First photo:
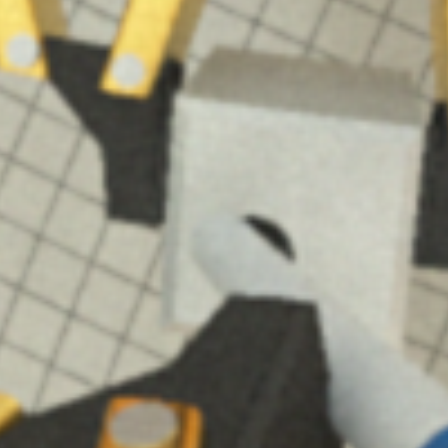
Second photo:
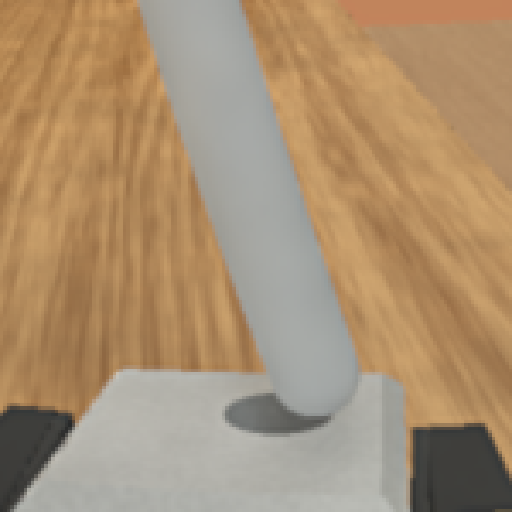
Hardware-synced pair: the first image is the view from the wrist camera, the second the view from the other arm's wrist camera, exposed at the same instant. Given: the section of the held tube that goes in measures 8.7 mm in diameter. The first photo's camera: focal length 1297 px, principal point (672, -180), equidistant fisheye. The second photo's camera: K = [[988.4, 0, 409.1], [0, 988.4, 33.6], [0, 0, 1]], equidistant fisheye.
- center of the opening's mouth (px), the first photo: (254, 255)
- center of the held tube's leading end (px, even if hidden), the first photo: (216, 239)
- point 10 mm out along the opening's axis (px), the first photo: (248, 278)
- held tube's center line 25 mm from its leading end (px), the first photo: (254, 279)
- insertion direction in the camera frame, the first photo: [-0.24, 0.03, 0.97]
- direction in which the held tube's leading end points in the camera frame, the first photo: [-0.50, 0.12, 0.86]
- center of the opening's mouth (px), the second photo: (279, 412)
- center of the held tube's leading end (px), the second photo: (328, 409)
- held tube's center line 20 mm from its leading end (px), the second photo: (262, 226)
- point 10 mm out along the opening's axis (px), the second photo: (274, 319)
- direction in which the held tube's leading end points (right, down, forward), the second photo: [0.28, 0.95, 0.15]
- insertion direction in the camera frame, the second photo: [0.01, 1.00, 0.02]
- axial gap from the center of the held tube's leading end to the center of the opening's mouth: 1.3 mm
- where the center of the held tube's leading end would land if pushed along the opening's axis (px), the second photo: (329, 420)
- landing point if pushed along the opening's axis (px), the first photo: (217, 236)

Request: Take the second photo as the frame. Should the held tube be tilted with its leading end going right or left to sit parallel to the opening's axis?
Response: left

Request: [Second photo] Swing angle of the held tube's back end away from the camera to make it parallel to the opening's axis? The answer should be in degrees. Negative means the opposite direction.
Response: 6.0

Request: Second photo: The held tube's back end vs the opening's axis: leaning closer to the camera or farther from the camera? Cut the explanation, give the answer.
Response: closer

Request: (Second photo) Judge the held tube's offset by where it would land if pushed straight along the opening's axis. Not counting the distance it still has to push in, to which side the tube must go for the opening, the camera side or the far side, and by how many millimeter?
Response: To the far side, 2.4 mm.

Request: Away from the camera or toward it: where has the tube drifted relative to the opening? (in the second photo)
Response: Toward it

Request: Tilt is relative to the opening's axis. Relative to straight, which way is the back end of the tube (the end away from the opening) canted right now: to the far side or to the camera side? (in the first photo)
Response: Camera side

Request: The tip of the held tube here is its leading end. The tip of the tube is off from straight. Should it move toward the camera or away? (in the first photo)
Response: toward

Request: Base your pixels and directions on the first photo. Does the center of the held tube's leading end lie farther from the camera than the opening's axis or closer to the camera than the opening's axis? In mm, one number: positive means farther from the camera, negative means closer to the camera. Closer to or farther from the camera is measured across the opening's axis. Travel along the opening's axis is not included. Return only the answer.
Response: -0.8
